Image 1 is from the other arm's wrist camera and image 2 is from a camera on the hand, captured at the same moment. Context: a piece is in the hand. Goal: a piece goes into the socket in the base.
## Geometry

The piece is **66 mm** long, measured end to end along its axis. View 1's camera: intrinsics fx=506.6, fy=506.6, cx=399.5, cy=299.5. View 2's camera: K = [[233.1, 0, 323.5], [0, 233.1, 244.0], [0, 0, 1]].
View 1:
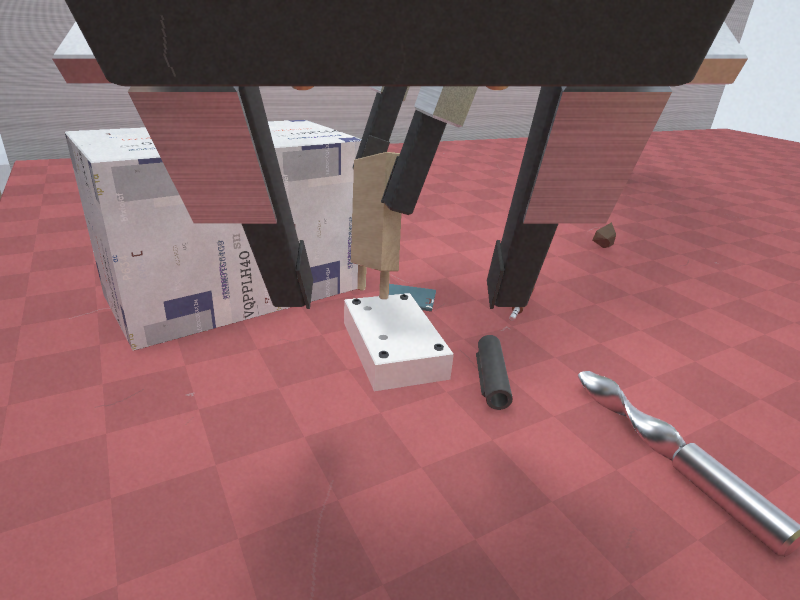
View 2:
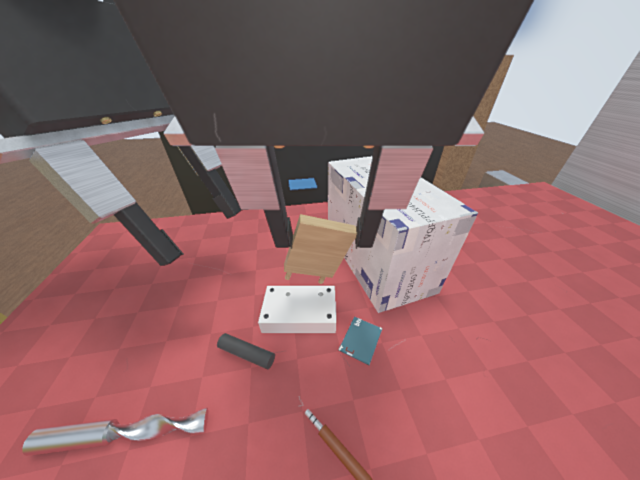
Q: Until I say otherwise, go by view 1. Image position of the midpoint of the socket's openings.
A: (374, 322)
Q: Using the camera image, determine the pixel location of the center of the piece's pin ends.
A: (372, 294)
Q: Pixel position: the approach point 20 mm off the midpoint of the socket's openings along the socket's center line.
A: (376, 287)
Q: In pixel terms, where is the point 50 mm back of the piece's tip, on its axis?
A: (376, 191)
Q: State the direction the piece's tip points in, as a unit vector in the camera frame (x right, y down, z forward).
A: [-0.05, 0.99, 0.16]
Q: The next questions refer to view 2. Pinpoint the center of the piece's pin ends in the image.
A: (304, 280)
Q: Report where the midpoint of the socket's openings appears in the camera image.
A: (304, 294)
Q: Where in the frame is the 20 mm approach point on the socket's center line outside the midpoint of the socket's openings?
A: (303, 279)
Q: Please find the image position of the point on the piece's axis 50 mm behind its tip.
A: (322, 240)
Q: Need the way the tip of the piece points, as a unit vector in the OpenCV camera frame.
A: [-0.31, 0.68, 0.67]
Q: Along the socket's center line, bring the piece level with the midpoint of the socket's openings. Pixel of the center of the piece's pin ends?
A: (305, 292)
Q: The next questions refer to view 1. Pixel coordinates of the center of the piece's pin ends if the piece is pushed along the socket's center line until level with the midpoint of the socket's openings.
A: (370, 322)
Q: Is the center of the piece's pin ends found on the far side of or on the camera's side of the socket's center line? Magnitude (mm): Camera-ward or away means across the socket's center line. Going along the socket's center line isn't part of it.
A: camera's side, 0.1 mm
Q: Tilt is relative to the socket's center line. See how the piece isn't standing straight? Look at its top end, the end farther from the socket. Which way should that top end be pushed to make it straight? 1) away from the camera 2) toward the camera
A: 2
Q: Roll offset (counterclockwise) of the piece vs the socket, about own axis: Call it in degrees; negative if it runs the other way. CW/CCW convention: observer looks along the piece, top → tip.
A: 6
